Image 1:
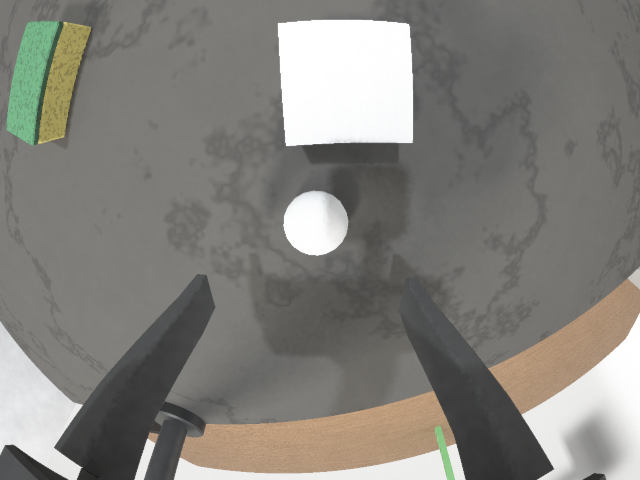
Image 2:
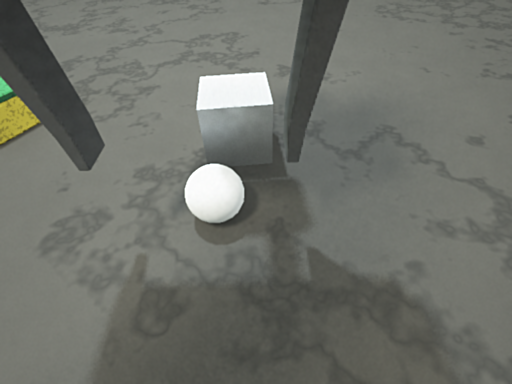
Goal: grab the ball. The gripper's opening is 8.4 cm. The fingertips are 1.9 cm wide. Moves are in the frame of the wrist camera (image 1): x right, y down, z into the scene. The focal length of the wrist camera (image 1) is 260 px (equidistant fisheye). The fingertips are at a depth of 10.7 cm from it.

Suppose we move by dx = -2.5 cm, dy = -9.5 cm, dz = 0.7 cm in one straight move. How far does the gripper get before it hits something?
About 6.3 cm

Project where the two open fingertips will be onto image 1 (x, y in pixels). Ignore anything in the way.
[184, 106] and [342, 96]

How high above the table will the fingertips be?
1.0 cm

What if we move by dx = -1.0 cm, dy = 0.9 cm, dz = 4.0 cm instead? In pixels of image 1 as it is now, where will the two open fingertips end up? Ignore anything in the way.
[223, 293] and [365, 297]

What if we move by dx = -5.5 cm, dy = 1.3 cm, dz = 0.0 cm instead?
[124, 309] and [275, 326]

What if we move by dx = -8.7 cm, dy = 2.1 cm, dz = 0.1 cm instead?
[91, 315] and [209, 337]

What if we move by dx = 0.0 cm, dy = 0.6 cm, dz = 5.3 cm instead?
[244, 284] and [376, 286]
